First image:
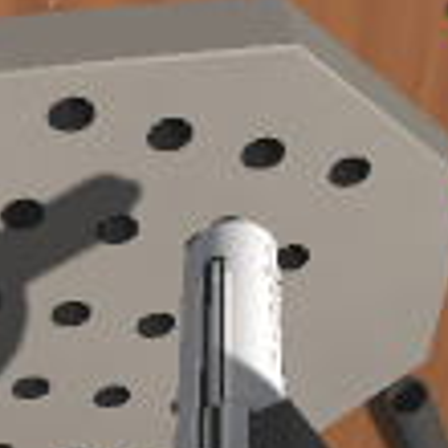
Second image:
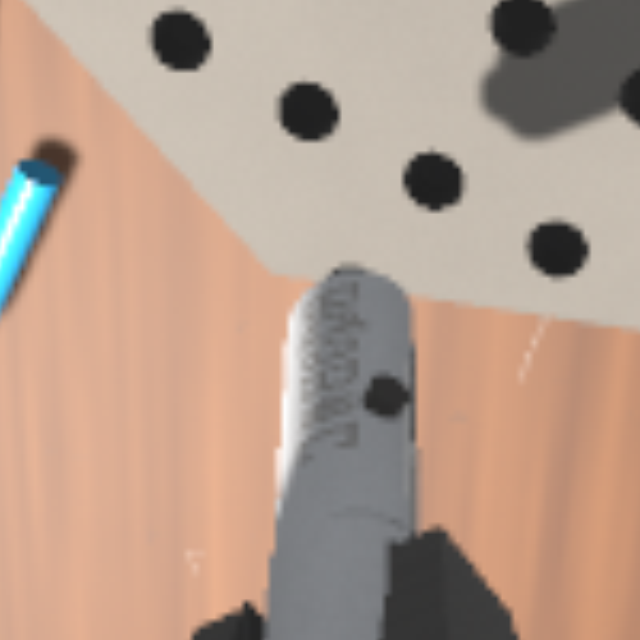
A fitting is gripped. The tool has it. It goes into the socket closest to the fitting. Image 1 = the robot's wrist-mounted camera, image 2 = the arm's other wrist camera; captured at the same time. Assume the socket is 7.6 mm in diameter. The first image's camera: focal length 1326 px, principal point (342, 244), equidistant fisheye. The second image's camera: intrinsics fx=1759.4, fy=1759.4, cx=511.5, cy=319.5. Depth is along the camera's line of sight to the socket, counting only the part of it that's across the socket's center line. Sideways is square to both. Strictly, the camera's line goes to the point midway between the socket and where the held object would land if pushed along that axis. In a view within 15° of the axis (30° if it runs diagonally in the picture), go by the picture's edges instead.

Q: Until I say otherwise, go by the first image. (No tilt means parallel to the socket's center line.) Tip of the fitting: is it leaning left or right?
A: Right.
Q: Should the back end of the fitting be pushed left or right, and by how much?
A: Right, 10°
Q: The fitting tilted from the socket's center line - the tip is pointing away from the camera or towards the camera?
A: away
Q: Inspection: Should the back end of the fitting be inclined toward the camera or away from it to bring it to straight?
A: The back end should be inclined 12° away from the camera.
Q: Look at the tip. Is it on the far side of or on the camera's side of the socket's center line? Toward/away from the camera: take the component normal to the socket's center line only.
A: camera's side
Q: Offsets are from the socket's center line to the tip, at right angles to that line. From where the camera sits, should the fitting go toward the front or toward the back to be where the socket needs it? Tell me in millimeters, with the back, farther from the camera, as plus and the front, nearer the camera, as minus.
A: +1.9 mm
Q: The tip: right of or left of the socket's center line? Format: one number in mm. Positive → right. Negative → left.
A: 5.1
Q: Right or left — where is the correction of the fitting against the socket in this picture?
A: Left
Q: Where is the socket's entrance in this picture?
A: (170, 135)
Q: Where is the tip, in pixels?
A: (230, 232)
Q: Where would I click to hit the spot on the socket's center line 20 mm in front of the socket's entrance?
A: (193, 223)
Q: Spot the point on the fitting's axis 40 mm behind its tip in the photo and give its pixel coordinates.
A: (230, 424)
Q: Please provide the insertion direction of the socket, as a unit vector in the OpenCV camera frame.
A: [-0.26, -0.74, 0.63]
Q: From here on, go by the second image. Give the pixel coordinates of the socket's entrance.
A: (433, 181)
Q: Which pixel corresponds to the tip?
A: (350, 287)
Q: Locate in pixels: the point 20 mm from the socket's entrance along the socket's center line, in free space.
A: (402, 249)
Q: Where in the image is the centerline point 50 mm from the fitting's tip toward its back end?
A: (345, 623)
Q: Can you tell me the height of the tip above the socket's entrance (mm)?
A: 25.6 mm
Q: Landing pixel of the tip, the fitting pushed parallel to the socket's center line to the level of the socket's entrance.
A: (396, 197)
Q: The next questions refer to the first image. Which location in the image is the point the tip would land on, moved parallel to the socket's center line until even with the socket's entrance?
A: (198, 119)
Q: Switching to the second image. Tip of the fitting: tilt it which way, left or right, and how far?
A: 15° to the right
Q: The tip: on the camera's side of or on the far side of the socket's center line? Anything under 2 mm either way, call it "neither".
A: far side
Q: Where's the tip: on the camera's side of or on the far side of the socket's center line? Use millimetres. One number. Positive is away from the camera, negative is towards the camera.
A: 4.3
